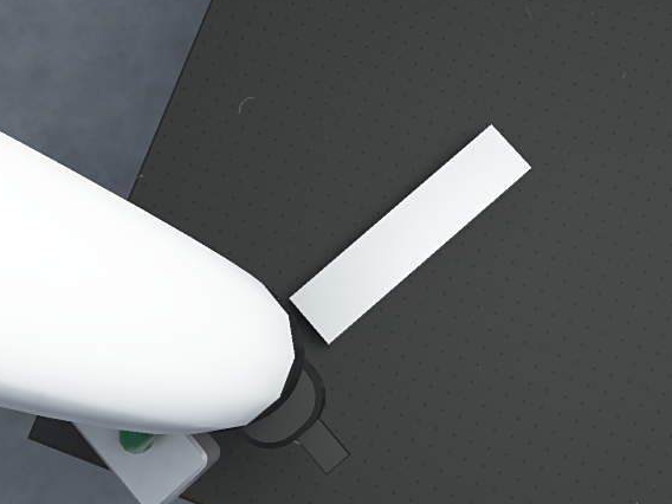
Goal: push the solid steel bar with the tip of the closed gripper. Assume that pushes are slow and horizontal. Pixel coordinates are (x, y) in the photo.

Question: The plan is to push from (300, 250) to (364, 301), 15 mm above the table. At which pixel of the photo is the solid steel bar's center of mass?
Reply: (410, 235)

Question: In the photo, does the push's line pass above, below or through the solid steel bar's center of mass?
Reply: Below it

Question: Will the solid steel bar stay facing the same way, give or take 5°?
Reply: No
